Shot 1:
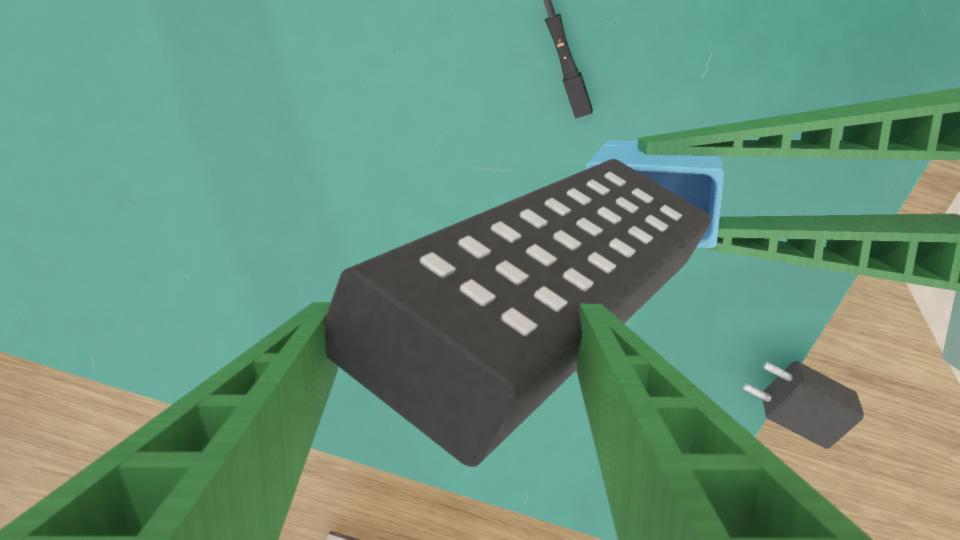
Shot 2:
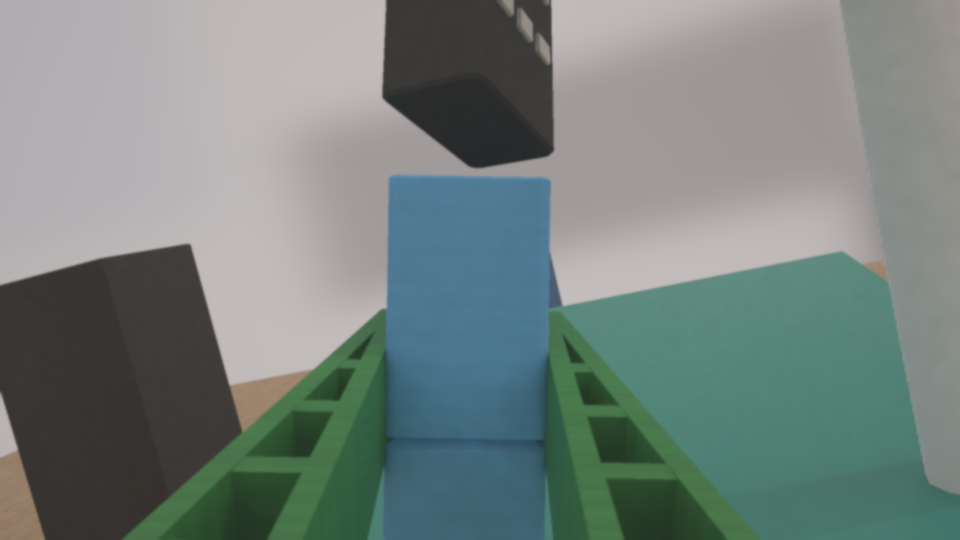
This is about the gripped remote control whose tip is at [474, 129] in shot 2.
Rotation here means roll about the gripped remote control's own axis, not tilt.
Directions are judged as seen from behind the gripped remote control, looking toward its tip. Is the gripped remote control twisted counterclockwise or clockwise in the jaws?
Clockwise
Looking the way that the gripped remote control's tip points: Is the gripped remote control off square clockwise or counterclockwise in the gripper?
Clockwise
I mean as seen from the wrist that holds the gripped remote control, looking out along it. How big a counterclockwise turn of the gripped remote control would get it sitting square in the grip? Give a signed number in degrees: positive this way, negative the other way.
24.5
